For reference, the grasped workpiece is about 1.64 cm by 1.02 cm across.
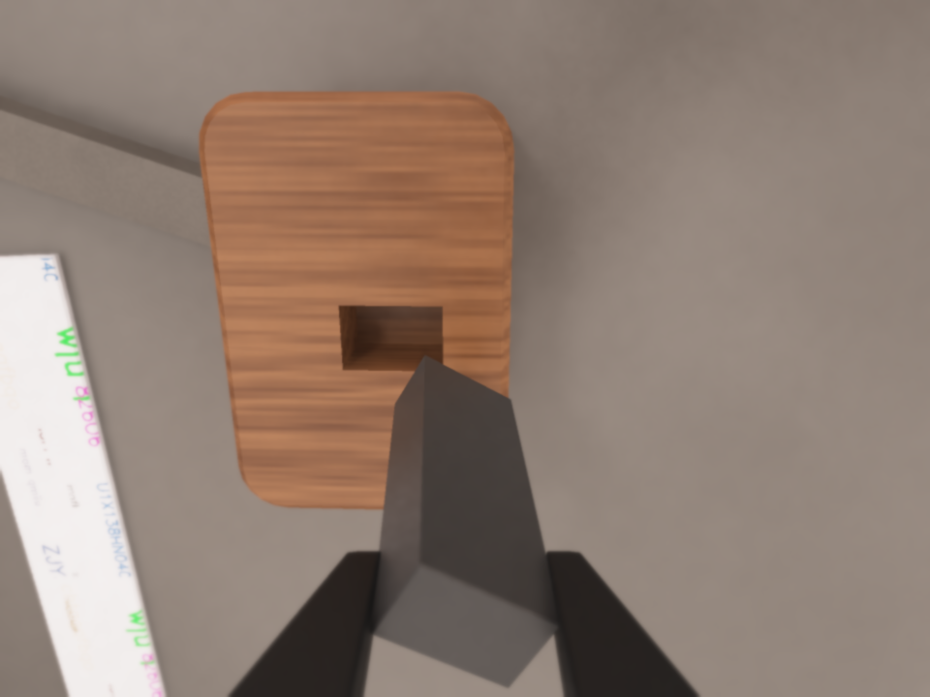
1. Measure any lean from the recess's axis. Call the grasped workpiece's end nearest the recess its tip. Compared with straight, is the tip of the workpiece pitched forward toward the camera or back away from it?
The tip is pitched forward toward the camera.

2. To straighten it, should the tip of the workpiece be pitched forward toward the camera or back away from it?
The tip should be pitched back away from the camera.

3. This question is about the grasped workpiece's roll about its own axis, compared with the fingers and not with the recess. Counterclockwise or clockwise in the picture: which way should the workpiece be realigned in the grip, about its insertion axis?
counterclockwise

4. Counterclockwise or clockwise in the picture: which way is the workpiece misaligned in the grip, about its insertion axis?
clockwise

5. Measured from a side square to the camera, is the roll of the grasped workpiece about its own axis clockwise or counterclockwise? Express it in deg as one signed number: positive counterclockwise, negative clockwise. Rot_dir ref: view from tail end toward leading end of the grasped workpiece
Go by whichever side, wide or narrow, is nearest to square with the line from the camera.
-33

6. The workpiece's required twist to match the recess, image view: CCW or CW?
CCW

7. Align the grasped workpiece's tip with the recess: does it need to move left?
Yes

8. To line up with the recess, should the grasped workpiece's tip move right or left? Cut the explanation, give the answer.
Left

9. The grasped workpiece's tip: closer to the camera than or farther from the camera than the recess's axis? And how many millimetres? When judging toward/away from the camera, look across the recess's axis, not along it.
3.1 mm farther

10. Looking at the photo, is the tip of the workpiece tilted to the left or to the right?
To the left.

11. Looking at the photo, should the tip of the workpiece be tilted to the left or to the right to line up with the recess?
To the right.

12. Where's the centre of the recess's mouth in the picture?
(391, 338)

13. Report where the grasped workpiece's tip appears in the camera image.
(453, 400)

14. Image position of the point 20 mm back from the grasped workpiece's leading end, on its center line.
(456, 468)

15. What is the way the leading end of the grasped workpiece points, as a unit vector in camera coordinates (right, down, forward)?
[-0.04, -0.39, 0.92]

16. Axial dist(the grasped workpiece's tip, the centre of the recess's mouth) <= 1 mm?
No

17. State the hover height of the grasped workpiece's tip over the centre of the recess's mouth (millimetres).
12.4

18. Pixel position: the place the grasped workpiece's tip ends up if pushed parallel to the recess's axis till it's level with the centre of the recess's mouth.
(456, 373)
